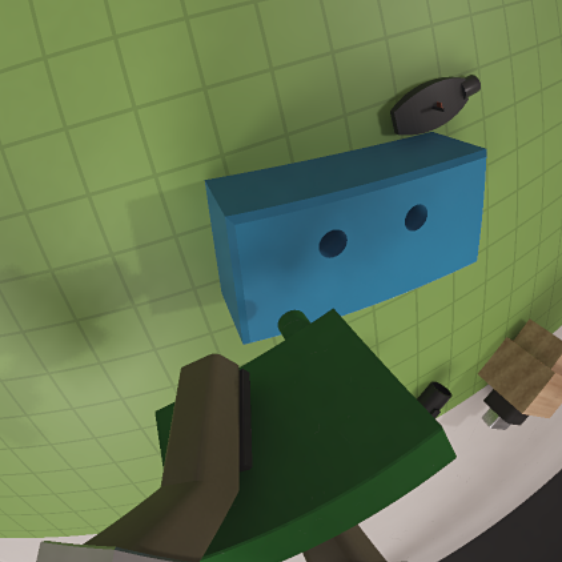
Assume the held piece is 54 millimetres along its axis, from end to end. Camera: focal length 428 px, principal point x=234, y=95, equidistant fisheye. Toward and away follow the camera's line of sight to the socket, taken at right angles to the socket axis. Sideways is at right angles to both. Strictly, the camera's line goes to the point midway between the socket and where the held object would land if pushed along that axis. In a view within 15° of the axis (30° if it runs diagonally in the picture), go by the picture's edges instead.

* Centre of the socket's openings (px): x=377, y=230
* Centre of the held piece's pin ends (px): x=244, y=349
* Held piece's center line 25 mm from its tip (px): x=274, y=416
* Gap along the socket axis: 11.0 mm
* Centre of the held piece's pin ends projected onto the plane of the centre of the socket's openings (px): x=233, y=325
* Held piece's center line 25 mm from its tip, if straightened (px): x=274, y=419
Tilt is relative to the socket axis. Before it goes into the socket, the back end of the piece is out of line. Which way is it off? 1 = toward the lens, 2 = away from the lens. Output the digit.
1
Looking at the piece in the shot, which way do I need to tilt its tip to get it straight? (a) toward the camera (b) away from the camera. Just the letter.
a
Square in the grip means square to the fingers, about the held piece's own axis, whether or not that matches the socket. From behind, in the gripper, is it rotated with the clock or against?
with
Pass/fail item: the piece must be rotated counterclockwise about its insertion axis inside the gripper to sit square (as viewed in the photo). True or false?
True
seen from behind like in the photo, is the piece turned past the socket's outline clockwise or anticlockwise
anticlockwise
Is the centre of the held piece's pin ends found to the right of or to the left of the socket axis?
Left
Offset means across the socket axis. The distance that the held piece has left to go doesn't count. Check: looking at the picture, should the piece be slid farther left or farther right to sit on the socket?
Farther right
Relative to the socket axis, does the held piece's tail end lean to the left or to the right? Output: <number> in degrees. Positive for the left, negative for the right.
-1
